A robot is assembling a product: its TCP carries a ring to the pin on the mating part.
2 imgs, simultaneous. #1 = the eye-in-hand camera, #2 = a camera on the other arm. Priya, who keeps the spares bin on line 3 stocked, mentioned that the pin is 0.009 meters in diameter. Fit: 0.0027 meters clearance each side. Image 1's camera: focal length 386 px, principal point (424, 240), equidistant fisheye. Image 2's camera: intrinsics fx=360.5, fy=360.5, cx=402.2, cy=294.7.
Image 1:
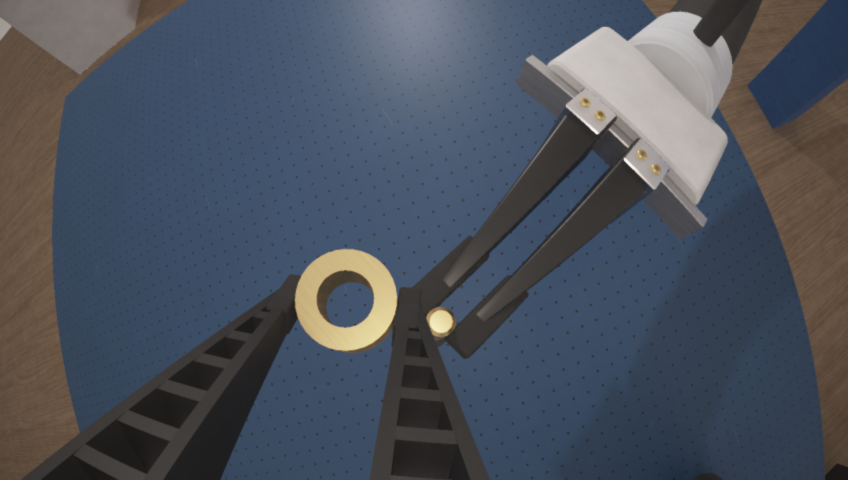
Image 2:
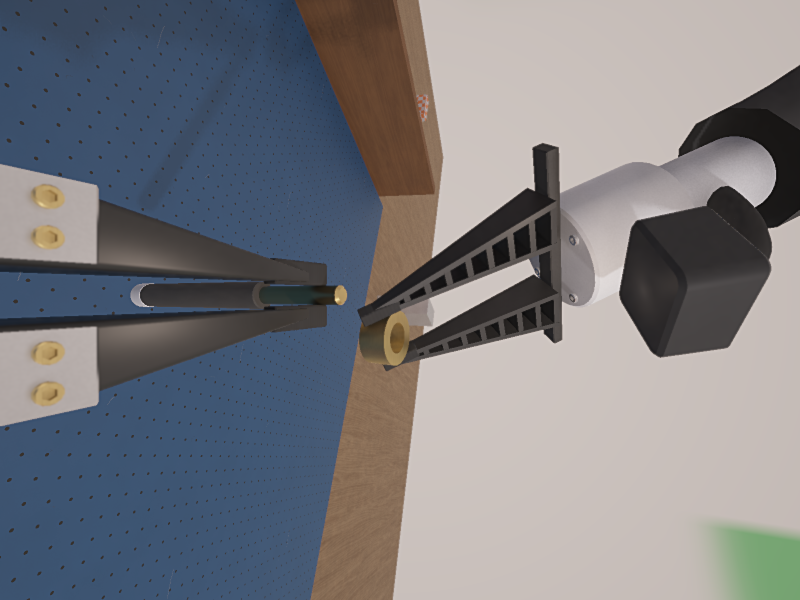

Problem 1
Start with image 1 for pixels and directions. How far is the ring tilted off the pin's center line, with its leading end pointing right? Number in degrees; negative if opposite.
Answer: -1
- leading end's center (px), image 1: (351, 307)

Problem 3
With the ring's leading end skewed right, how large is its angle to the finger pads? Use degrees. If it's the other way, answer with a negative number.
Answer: -1
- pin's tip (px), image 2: (342, 295)
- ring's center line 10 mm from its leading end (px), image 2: (391, 337)
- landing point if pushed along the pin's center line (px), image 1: (355, 310)
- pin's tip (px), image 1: (441, 321)
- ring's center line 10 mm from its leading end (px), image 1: (346, 300)
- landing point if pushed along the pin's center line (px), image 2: (361, 335)

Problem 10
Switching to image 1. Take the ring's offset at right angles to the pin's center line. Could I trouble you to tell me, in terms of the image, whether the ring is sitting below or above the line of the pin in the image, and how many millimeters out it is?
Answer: Above, 3.0 mm
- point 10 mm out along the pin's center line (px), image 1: (444, 318)
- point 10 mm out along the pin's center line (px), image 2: (362, 295)
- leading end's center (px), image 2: (373, 335)

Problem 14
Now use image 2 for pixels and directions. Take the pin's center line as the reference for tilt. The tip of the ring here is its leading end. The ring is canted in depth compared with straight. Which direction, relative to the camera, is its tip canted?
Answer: Away from the camera

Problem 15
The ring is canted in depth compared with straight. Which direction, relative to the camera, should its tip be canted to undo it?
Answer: Toward the camera
